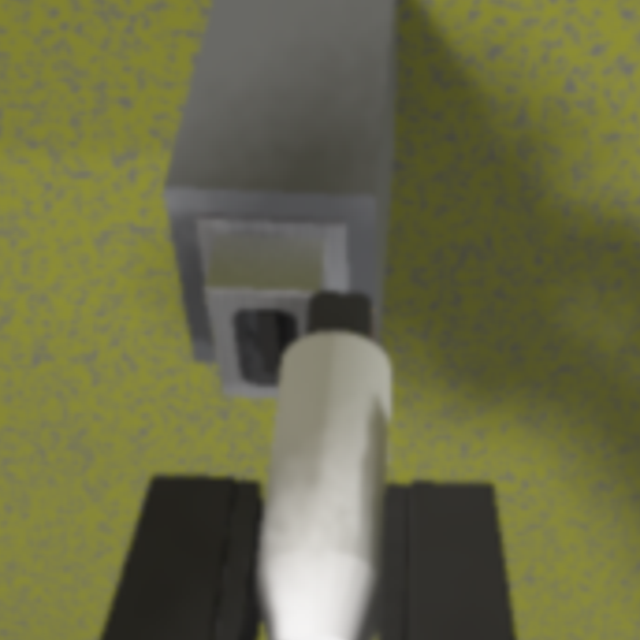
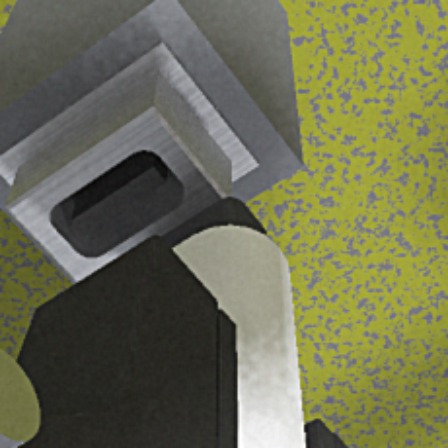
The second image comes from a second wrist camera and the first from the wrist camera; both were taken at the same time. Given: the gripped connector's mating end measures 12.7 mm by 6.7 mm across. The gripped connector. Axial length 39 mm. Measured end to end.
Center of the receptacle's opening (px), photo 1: (268, 349)
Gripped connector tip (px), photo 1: (341, 330)
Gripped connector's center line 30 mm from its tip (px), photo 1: (322, 576)
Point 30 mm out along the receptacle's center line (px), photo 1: (229, 592)
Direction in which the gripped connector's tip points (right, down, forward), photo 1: [0.00, -0.74, 0.67]
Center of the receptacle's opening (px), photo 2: (117, 205)
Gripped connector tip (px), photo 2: (200, 247)
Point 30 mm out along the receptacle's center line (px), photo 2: (81, 410)
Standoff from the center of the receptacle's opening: 0.2 mm
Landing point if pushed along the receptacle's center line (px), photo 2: (200, 245)
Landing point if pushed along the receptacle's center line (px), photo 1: (341, 329)
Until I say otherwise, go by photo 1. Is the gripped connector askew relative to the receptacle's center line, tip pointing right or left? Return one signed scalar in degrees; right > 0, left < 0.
-1
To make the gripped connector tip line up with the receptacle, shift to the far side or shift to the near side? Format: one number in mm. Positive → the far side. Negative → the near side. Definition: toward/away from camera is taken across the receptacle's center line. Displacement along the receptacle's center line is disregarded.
+4.9
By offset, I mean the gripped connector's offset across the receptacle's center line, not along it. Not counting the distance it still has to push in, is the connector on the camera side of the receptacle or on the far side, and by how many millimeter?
On the camera side, 4.9 mm.
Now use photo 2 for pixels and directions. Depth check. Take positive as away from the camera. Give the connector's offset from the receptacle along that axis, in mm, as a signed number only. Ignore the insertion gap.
+3.4
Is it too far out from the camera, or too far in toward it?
Too far out from the camera, 3.4 mm.
